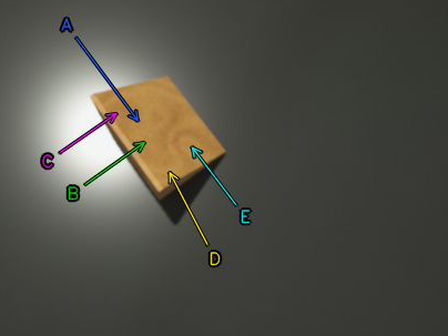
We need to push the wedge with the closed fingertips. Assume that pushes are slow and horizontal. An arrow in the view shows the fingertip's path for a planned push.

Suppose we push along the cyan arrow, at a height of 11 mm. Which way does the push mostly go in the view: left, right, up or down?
up

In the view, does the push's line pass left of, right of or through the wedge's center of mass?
Right of it

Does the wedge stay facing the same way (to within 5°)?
No
